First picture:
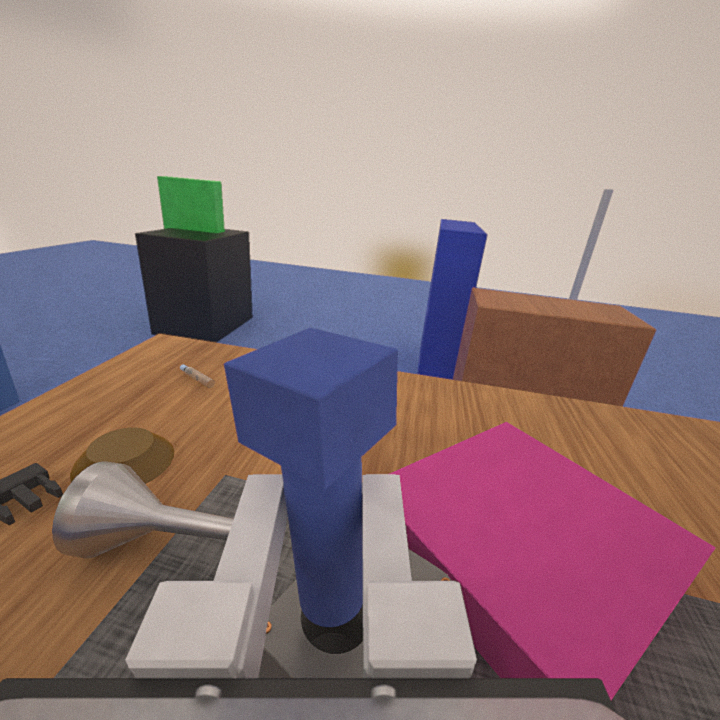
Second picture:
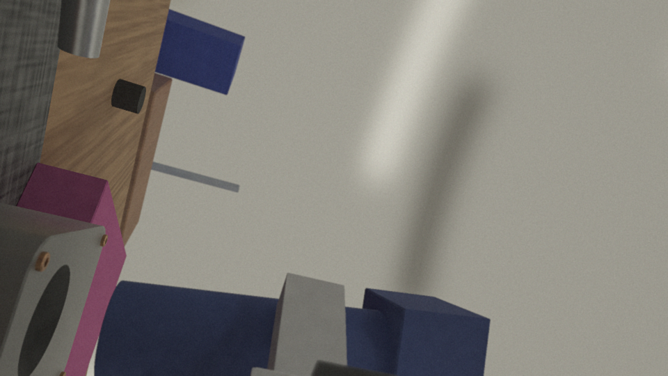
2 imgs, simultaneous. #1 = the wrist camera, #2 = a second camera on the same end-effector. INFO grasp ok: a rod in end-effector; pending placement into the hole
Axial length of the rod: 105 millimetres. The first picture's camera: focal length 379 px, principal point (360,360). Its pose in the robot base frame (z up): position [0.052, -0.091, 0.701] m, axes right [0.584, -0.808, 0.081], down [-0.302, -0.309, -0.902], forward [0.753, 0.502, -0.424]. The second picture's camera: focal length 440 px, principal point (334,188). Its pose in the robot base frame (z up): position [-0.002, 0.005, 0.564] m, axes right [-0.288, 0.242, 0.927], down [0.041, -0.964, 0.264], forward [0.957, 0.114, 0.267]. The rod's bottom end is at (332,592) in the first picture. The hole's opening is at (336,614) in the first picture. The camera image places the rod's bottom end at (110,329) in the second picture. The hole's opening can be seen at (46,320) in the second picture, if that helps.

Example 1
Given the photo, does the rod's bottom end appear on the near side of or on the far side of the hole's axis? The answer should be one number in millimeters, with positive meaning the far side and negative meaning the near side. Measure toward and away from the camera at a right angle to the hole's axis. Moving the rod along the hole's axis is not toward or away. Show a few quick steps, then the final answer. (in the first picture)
The first picture: tip at (332,592), hole at (336,614)
The second picture: tip at (110,329), hole at (46,320)
Let g be the gap along the axis, d the offset away from the first picture's camera, and s the offset to the right in the first picture
s ≈ -2.5 mm
In the first picture it looks 7.2 mm out along the axis: 0.51 g + 0.86 d + 0.01 s = 7.2
In the second picture it looks 15.6 mm out along the axis: 0.98 g + 0.13 d + 0.16 s = 15.6
Solving: g = 16.5 mm, d = -1.4 mm
=> -1.4
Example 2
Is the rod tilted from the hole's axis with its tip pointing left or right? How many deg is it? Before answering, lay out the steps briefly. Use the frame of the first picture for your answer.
Tip at (332,592)
50 mm back along its center line: (324,499)
If it were straight, that would be at (339,500)
The difference has a component of 14.7 px left
At about 2.85 px/mm, that's 14.7 / 2.85 = 5.2 mm
Its tail end leans asin(5.2 / 50) = 6° that way, so its tip points right
=> 6° right
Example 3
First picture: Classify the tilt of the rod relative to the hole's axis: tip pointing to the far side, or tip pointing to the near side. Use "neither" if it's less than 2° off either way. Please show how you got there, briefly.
If it were straight, the rod would be seen about 33° from end-on
It's seen about 34° from end-on
Its tail end leans 34 - 33 = 1° to the far side, so its tip points to the near side
=> neither
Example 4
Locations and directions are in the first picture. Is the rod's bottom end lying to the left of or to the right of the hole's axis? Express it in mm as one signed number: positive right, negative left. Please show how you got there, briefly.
Tip at (332,592), hole at (336,614)
Gap along the axis ≈ 16.6 mm
Pushed straight in, it lands at (330,617)
Its miss has a component of 5.9 px left
Scale that way ≈ 2.34 px/mm
Offset = 5.9 / 2.34 = 2.5 mm
=> -2.5
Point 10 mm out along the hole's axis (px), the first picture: (337,599)
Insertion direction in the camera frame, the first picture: [-0.08, 0.90, 0.42]
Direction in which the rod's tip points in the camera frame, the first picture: [0.02, 0.91, 0.41]
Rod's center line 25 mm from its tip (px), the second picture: (203,338)
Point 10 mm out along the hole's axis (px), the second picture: (86,326)
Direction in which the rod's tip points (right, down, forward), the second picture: [-0.96, -0.17, -0.23]
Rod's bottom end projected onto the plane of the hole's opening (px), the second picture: (44,318)
